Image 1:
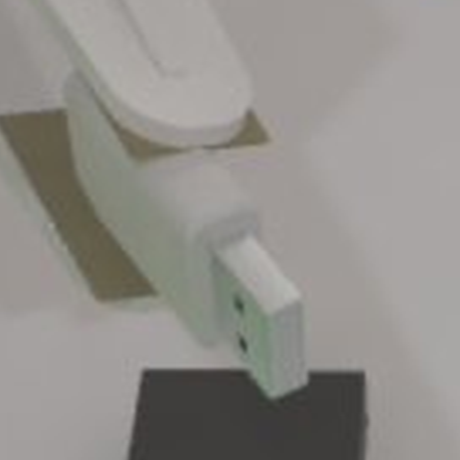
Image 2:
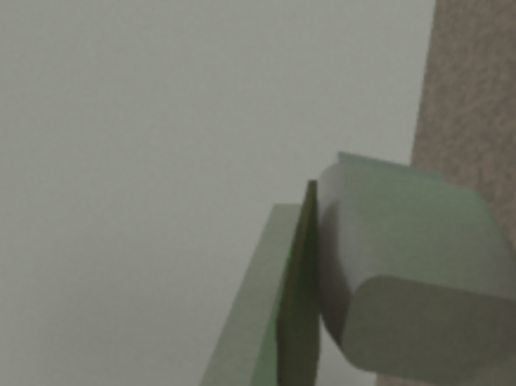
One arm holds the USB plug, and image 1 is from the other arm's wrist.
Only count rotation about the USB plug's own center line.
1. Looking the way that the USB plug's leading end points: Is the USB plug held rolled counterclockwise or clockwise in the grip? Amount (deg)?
clockwise, 15°

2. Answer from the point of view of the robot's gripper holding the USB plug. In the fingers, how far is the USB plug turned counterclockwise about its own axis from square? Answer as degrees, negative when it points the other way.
-15

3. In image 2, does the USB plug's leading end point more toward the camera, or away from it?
away
